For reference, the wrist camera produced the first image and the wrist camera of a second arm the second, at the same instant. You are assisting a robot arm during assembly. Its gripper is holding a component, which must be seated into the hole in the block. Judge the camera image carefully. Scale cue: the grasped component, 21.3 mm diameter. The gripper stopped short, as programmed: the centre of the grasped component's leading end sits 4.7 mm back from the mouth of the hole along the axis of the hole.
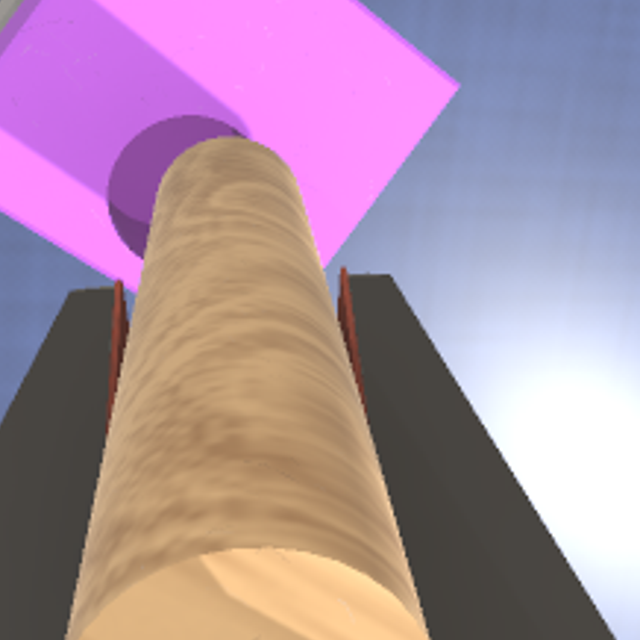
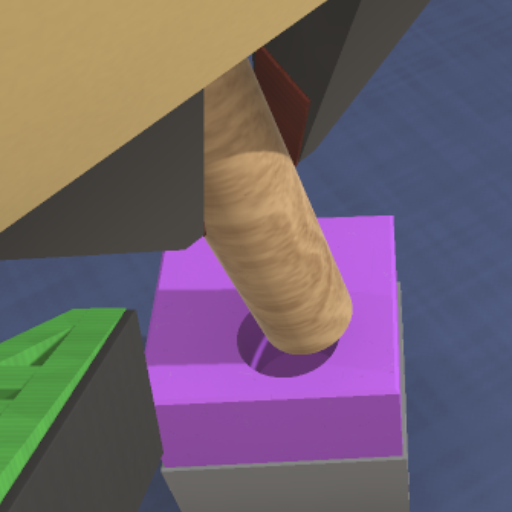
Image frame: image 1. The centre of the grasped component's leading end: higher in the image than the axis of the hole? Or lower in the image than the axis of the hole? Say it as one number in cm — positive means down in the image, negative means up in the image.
0.12
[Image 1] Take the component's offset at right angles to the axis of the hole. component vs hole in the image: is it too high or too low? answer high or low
low
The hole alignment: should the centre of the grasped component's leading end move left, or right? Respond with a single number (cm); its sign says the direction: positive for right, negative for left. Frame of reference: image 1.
-0.51
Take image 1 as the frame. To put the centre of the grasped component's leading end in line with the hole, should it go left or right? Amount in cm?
0.51 cm left
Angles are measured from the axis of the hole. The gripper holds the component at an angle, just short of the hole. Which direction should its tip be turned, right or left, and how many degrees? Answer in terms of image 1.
Left, 10.6 degrees
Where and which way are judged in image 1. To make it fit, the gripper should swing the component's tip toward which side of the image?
Left
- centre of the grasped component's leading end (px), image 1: (229, 208)
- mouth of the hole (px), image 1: (189, 194)
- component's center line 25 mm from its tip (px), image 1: (231, 265)
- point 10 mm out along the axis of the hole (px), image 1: (200, 213)
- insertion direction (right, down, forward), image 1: [-0.29, -0.25, 0.92]
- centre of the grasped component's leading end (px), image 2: (307, 313)
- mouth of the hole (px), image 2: (288, 334)
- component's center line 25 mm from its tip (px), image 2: (275, 252)
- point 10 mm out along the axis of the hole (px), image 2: (282, 308)
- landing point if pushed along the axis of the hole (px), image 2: (309, 326)
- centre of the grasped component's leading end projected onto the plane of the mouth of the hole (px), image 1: (223, 199)
